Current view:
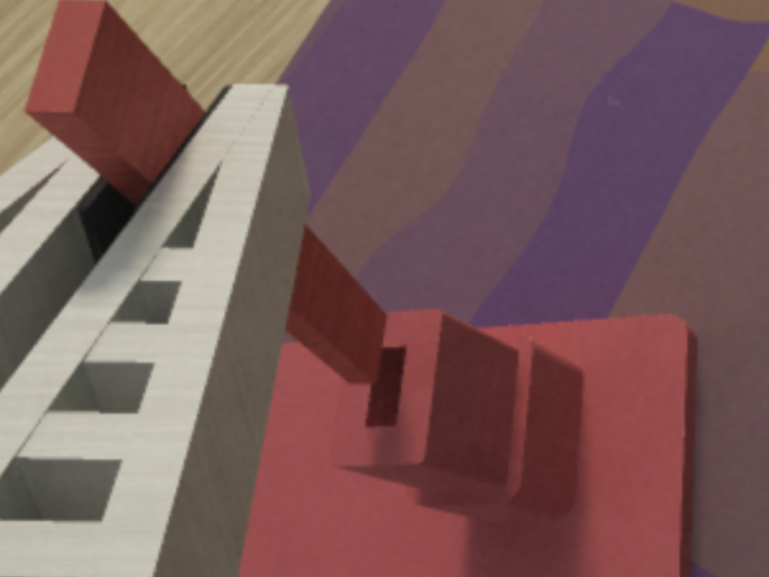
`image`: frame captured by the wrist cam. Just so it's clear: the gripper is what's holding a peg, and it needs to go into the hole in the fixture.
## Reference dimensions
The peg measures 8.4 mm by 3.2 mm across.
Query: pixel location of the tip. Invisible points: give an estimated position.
(368, 349)
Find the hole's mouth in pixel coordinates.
(386, 386)
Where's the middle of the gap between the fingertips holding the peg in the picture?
(220, 139)
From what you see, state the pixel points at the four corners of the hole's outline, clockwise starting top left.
(376, 348), (406, 346), (396, 426), (364, 427)
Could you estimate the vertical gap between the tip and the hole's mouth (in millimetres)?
4.6 mm
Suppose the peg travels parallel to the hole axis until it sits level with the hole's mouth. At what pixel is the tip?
(390, 358)
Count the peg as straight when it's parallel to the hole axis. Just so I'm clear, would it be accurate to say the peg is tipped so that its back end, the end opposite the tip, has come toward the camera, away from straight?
Yes
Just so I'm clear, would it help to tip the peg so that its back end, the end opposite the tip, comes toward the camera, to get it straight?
No
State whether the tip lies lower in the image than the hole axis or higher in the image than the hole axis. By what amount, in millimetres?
higher, 3.2 mm
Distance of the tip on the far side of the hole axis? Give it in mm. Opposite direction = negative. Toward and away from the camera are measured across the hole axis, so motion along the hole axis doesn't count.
1.1
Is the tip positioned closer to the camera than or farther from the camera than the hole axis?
farther
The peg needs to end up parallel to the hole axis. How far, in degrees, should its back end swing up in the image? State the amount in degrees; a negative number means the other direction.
-7
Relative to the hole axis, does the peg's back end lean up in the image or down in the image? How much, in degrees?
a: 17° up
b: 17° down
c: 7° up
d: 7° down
c
